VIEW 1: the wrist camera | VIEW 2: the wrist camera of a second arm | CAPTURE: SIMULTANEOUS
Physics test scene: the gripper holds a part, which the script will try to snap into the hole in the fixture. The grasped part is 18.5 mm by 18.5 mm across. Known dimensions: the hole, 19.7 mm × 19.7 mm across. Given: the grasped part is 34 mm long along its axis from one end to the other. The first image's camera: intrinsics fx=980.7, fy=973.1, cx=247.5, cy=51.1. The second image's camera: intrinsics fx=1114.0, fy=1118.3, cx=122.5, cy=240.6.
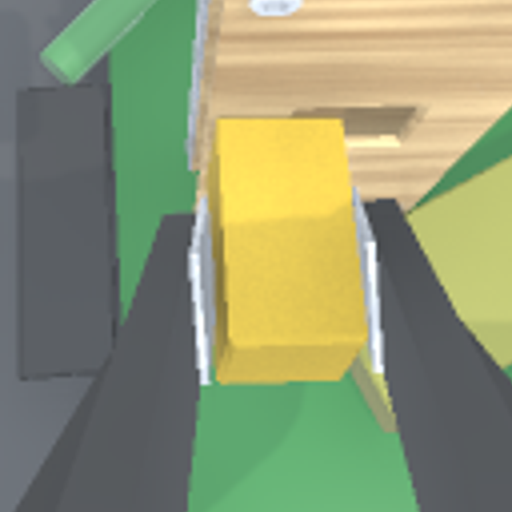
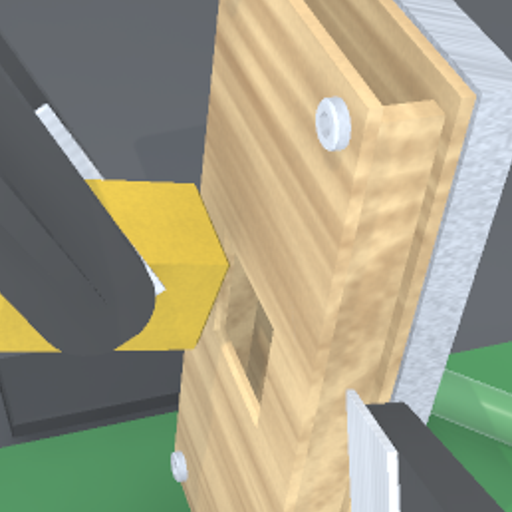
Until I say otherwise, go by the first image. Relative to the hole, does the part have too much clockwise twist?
Yes.
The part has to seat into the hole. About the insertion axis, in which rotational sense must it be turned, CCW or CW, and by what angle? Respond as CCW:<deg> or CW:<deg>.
CCW:3
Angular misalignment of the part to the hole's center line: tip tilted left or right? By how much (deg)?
left, 1°
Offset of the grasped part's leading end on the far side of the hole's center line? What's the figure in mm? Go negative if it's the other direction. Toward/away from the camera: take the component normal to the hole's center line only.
-3.9
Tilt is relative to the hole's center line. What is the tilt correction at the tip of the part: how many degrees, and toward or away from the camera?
11° toward the camera
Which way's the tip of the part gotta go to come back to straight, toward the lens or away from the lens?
Toward
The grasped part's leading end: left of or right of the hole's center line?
left
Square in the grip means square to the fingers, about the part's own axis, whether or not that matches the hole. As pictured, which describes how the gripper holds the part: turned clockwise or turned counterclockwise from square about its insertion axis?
It's held turned clockwise from square.
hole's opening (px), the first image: (351, 128)
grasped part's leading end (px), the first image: (270, 144)
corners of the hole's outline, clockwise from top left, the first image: (297, 110), (426, 106), (398, 145), (282, 148)
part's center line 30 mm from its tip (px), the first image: (287, 334)
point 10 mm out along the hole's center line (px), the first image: (357, 189)
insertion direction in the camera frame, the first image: [-0.06, -0.92, 0.38]
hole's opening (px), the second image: (240, 330)
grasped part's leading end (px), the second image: (198, 266)
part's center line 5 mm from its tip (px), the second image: (169, 266)
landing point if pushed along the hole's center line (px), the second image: (215, 264)
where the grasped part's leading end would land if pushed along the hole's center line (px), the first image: (269, 127)
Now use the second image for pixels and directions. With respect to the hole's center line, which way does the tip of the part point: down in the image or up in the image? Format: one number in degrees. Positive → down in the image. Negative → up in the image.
8
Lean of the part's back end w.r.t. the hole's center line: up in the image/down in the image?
up
